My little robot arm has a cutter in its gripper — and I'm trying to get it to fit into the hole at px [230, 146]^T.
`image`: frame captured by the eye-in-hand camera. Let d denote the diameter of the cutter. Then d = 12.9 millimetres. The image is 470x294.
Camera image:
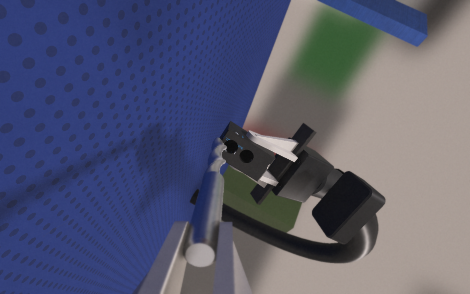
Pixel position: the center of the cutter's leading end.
[219, 143]

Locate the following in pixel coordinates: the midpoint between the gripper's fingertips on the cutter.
[205, 230]

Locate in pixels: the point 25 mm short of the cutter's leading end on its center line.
[218, 152]

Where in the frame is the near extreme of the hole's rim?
[232, 140]

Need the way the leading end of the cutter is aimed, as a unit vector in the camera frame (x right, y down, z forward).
[-0.01, -0.31, 0.95]

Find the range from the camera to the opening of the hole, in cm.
22.1 cm

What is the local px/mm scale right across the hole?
1.1

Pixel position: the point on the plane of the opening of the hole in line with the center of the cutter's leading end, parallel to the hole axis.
[220, 141]

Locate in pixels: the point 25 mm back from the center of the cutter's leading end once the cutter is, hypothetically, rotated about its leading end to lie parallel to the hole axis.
[216, 152]

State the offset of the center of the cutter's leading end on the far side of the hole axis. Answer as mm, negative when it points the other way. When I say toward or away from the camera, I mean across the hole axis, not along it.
-3

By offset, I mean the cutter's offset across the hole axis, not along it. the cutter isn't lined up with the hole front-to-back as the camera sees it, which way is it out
forward, toward the camera

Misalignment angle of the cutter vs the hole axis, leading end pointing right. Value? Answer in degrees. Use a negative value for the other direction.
-3

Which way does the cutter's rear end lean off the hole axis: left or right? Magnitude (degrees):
3 degrees right

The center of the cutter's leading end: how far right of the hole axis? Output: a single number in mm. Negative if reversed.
-10

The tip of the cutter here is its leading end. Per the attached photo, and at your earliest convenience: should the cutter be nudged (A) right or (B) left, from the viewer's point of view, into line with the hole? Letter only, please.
A

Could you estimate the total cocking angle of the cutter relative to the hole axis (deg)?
3

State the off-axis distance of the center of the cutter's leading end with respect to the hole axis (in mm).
11
